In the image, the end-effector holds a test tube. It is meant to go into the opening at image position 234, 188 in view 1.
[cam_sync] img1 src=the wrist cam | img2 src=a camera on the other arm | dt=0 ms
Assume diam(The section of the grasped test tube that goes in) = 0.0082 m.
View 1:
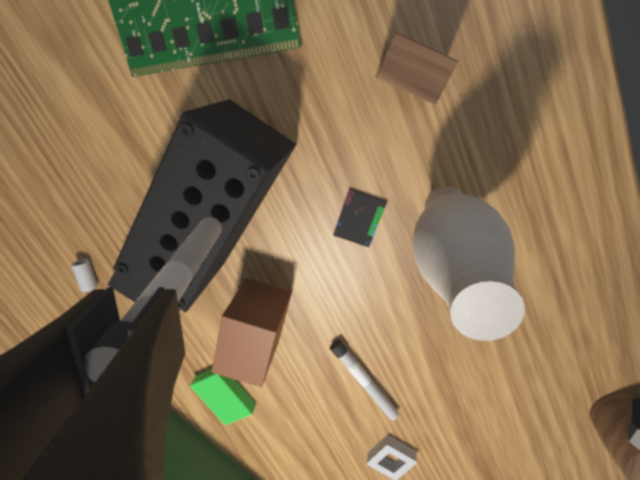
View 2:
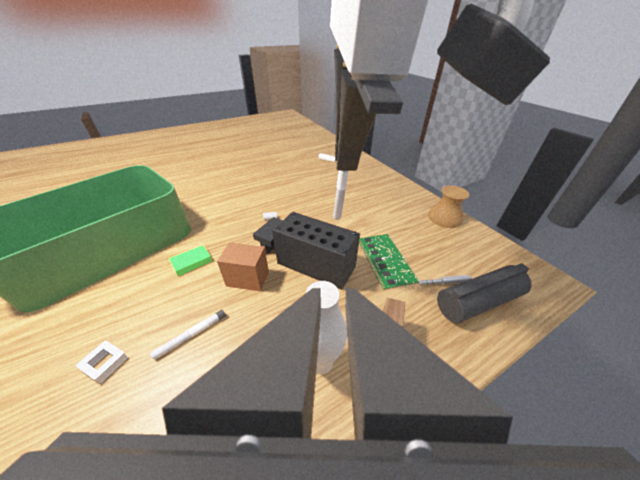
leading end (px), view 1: [210, 227]
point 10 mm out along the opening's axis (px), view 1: [226, 195]
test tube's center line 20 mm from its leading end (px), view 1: [195, 249]
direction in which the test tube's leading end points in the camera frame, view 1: [0.00, -0.38, 0.93]
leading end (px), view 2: [337, 217]
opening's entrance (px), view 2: [335, 245]
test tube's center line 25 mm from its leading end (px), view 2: [340, 198]
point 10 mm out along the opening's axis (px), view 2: [335, 238]
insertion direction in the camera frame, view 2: [-0.01, 0.74, 0.67]
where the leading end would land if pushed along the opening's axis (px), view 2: [335, 249]
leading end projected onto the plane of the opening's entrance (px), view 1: [248, 190]
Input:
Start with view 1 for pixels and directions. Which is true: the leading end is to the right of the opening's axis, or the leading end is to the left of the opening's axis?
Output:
right
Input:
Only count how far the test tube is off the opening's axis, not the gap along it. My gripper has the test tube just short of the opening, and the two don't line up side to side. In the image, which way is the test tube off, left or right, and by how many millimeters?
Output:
Right, 6.6 mm
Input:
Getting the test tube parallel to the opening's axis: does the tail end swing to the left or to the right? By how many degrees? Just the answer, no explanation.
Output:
left, 8 degrees
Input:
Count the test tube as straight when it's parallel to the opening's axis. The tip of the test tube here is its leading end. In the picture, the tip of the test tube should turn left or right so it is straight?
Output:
right
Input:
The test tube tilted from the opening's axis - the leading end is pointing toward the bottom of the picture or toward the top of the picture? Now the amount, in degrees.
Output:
down, 2 degrees
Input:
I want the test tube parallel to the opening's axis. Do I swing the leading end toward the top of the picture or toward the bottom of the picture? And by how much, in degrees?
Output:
up, 2 degrees
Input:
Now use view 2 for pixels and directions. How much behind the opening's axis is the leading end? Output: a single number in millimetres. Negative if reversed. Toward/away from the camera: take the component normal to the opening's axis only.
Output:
-6.6
